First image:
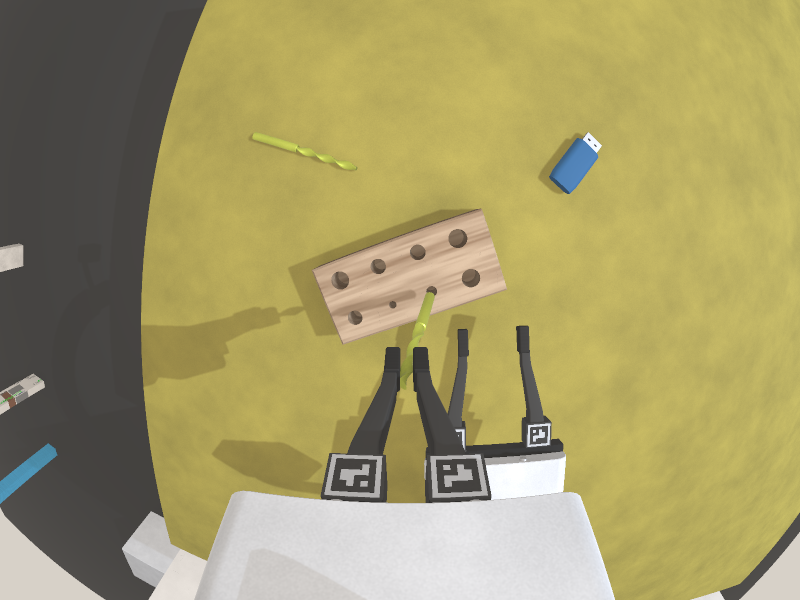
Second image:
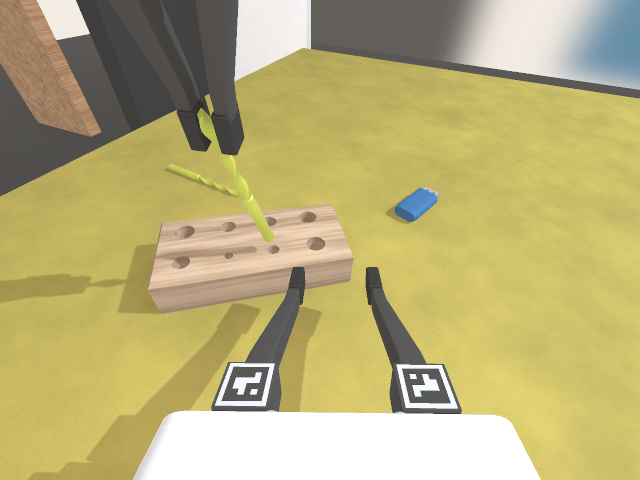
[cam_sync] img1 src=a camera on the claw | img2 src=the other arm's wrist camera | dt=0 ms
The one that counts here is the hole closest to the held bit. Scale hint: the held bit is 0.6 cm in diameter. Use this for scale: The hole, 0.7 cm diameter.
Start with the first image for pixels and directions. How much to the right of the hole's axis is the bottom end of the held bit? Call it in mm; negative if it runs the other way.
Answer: -1.3
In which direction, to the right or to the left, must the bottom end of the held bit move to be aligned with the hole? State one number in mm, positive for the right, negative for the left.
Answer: 1.3
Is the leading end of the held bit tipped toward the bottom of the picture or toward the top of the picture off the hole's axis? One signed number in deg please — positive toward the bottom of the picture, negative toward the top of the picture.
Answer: -14
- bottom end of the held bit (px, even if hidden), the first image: (430, 296)
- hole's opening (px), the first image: (431, 291)
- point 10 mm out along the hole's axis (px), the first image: (432, 294)
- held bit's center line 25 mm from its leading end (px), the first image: (423, 316)
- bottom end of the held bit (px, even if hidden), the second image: (269, 238)
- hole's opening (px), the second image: (273, 249)
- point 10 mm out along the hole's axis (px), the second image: (272, 237)
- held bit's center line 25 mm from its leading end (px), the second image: (255, 212)
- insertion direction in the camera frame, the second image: [-0.05, 0.72, 0.69]
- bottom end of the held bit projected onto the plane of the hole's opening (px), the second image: (271, 250)
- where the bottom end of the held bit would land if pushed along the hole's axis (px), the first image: (429, 292)
